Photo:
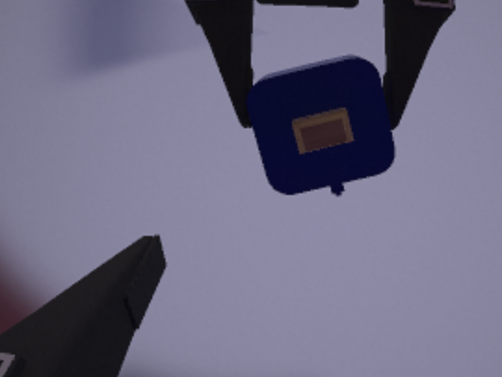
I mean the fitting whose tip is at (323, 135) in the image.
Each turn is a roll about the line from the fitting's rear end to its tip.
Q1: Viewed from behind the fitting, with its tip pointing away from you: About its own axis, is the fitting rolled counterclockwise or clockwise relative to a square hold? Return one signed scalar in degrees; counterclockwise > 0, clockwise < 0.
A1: -15

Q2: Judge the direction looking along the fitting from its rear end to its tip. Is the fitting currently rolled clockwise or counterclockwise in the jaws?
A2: clockwise

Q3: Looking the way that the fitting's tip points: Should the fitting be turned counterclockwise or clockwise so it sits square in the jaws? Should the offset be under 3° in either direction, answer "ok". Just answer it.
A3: counterclockwise

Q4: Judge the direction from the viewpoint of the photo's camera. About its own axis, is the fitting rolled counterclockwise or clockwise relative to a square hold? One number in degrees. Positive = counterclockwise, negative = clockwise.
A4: 15
